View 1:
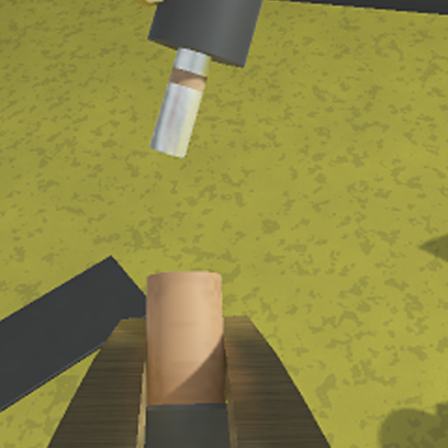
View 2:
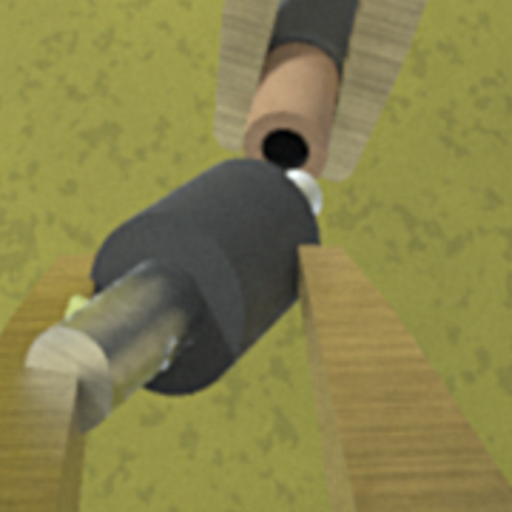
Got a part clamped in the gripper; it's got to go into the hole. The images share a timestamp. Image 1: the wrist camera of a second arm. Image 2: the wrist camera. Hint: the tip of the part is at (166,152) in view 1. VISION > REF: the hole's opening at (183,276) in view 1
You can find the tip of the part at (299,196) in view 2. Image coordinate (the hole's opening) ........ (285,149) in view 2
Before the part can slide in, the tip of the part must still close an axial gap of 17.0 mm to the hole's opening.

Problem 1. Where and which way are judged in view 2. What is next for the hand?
Tilt the part's rear end 17° right and 17° farther from the camera, pivoting on its tip. Shift the part 2.8 mm left and 6.2 mm farther from the camera. Then slide it straight in.
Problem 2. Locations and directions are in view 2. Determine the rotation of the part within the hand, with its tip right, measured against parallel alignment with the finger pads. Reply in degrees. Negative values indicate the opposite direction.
24
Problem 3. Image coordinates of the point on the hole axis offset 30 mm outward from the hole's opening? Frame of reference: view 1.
(180,83)
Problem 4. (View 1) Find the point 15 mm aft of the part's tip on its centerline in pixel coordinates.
(193,58)
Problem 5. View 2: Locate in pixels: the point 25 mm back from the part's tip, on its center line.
(217,261)
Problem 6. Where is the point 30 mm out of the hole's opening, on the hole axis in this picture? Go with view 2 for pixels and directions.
(252,312)
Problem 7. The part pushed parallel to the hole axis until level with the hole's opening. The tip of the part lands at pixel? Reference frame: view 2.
(313,113)
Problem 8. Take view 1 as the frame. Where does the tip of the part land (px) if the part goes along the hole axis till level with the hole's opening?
(167,270)
